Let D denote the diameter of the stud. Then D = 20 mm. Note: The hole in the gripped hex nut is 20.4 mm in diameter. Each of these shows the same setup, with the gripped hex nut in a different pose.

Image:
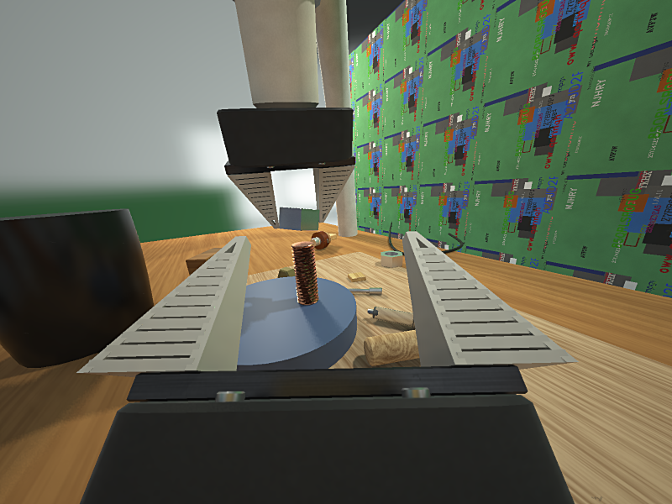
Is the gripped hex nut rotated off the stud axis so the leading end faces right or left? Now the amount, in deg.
Left, 8 degrees
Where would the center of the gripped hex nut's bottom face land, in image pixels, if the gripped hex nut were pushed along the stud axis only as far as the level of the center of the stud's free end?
(299, 242)
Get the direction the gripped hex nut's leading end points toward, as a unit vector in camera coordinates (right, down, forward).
[-0.07, 0.97, 0.22]
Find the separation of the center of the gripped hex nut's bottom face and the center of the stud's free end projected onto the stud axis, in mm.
12.6 mm

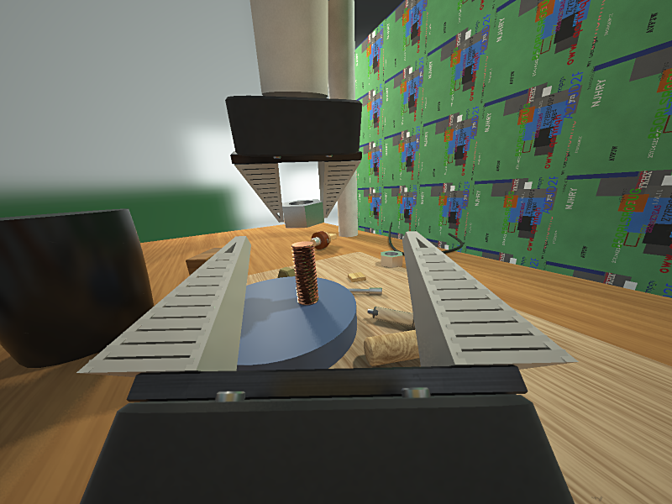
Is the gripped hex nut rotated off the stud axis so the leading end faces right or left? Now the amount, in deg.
Right, 2 degrees
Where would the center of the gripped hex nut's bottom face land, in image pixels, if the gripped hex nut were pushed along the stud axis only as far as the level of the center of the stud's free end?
(305, 242)
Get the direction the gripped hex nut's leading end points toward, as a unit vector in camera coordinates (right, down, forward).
[0.08, 0.92, 0.39]
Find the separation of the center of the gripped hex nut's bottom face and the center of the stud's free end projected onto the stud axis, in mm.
17.1 mm

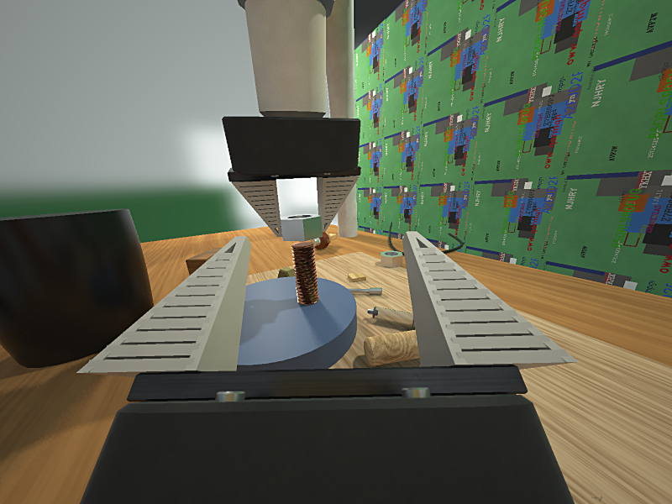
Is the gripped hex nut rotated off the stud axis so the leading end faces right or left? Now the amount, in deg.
0 degrees
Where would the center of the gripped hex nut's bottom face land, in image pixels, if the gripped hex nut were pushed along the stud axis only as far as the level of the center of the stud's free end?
(302, 243)
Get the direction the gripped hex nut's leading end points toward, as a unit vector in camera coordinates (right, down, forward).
[0.06, 0.95, 0.30]
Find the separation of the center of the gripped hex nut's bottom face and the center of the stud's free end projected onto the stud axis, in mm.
6.1 mm

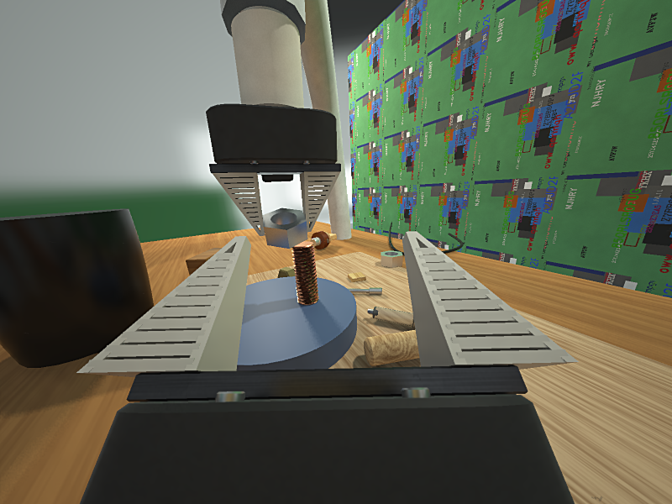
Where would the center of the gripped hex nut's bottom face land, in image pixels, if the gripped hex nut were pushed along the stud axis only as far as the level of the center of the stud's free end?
(287, 245)
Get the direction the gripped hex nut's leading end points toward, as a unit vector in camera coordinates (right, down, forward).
[-0.01, 0.78, 0.63]
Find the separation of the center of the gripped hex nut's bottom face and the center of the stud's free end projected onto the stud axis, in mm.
8.1 mm

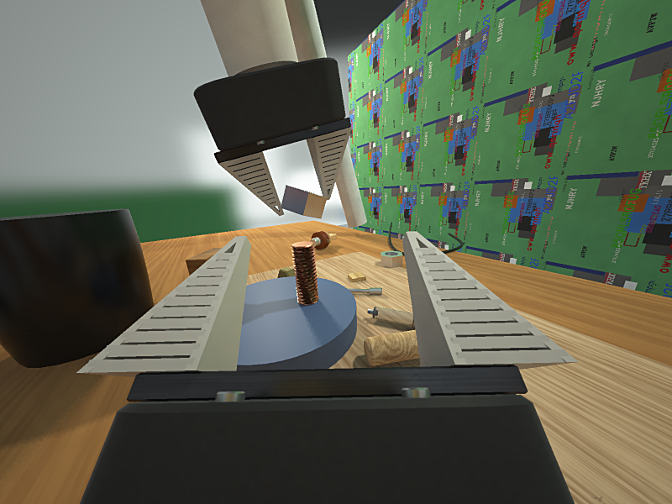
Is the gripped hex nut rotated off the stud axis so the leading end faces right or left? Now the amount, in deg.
Left, 20 degrees
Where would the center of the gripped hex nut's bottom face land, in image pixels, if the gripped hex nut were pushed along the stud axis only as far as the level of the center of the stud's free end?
(303, 244)
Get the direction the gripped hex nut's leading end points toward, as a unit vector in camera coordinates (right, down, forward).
[-0.29, 0.92, 0.27]
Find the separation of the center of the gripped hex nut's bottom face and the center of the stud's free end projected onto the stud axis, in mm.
27.2 mm

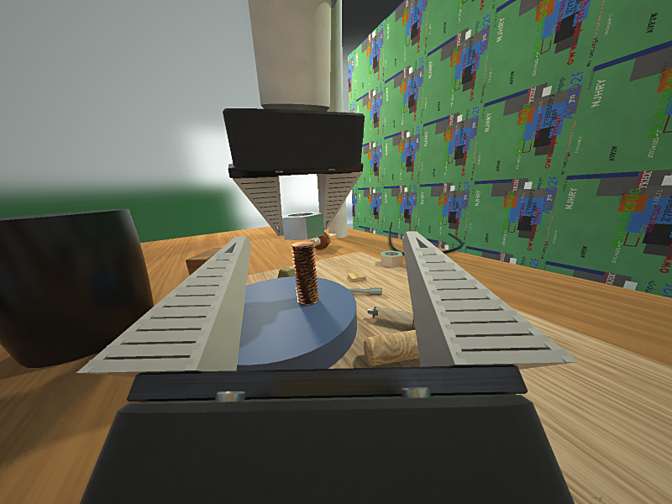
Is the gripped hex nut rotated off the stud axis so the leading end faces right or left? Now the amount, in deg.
0 degrees
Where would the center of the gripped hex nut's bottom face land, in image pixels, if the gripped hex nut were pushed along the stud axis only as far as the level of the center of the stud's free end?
(303, 244)
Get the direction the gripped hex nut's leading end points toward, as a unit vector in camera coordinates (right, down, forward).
[0.07, 0.95, 0.30]
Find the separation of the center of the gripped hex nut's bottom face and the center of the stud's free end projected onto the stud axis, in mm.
8.1 mm

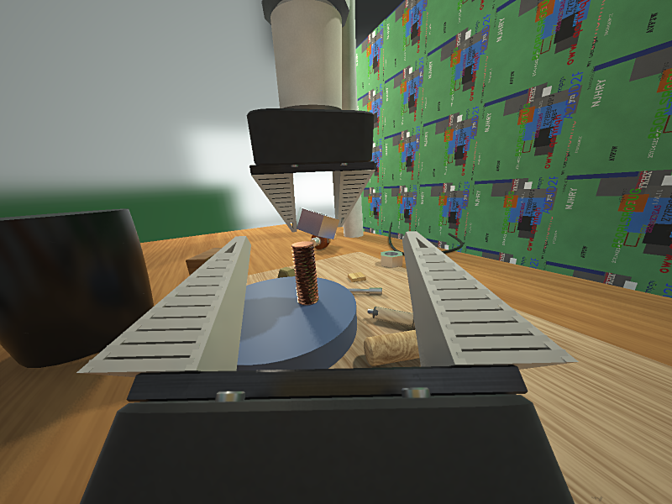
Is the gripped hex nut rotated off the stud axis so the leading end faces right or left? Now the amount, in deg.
Left, 21 degrees
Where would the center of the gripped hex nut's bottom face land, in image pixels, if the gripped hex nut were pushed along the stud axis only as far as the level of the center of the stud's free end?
(314, 242)
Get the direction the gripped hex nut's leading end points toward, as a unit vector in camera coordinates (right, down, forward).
[-0.30, 0.93, 0.20]
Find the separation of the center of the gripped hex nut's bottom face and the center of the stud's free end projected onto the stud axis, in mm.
8.6 mm

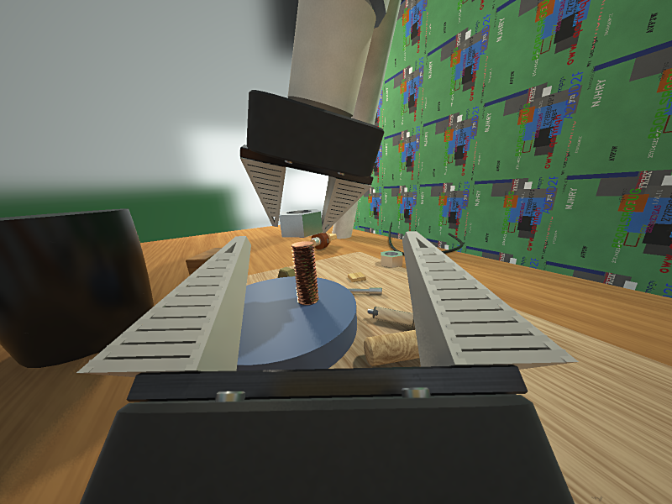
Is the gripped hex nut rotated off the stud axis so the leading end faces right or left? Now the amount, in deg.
0 degrees
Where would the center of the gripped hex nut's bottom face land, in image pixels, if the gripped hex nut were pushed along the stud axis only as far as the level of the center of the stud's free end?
(302, 244)
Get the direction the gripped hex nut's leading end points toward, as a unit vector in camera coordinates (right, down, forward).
[0.06, 0.94, 0.33]
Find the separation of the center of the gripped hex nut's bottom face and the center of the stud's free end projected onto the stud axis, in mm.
10.4 mm
